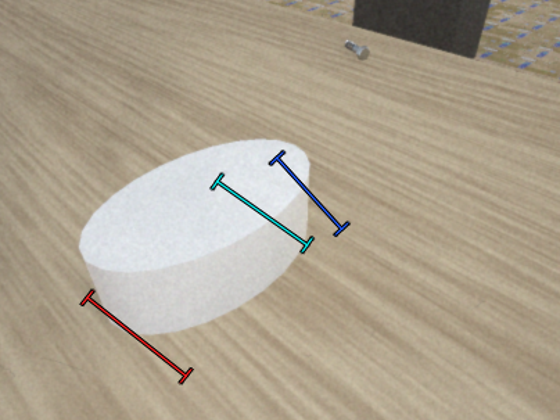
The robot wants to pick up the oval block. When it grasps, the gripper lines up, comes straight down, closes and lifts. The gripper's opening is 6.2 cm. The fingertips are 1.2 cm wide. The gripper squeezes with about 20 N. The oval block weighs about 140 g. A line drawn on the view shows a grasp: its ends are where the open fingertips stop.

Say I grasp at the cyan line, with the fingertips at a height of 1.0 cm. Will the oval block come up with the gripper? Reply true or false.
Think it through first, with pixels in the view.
Open fingertips: [217, 181] and [307, 245]
Way in: clear.
The fingers overlap it by 2.2 cm from their tips.
Width at the pads: 5.3 cm
Once gripped, the pads press on it about 15° from head-on.
Weight: about 140 g
Center of mass: [210, 227], 2.6 cm horizontally from the middle of where it's gripped
The pads can hold that.
Answer: true
